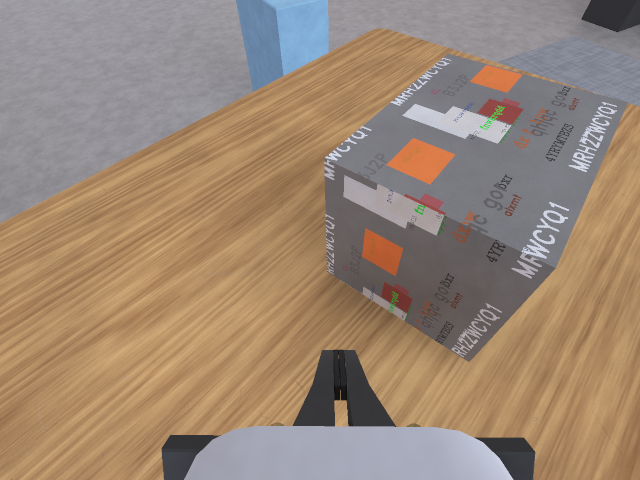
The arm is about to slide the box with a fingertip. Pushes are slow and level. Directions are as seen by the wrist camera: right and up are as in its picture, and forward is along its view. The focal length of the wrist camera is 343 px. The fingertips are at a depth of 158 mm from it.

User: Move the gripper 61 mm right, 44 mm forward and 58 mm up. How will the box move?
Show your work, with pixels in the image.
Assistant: The push goes from [338, 355] to [437, 231].
In the image, it goes mostly up.
The center of mass is at [457, 197]. Projected to the push's height, it's at [456, 201].
The push's line passes through the center of mass.
Pushing up, through the center of mass, slides it with almost no turn.
Answer: It slides along with almost no turn.

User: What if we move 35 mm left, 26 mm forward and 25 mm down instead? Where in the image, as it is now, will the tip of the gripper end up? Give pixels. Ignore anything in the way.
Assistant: [271, 385]

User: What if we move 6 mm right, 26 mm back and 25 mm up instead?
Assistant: [356, 313]

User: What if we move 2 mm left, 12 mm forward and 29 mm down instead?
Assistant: [332, 406]

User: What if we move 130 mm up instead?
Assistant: [338, 74]

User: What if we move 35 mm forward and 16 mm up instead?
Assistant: [335, 307]

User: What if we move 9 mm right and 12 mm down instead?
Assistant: [357, 382]

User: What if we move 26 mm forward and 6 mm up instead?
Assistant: [335, 327]

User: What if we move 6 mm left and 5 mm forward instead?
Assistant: [325, 352]
